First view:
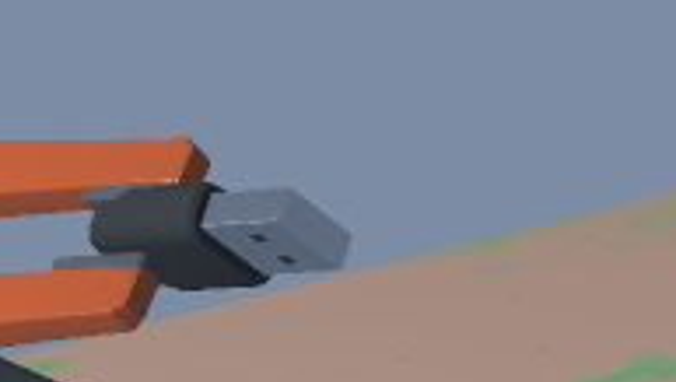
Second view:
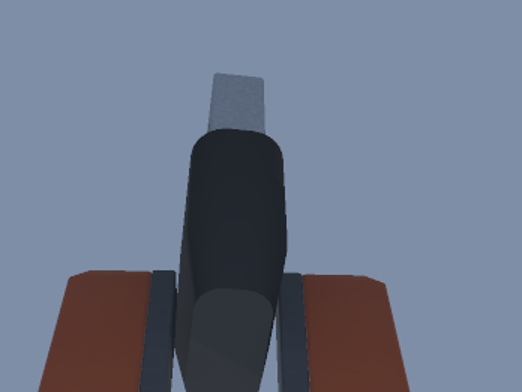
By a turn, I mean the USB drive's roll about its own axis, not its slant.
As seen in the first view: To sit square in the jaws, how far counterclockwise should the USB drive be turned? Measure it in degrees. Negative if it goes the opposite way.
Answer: -5.5
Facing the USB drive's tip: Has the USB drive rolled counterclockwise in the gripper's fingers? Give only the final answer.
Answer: yes
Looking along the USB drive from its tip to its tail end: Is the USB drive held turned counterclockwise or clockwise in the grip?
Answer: counterclockwise
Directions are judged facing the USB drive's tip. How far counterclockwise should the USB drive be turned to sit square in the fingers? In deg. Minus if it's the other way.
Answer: -5.5
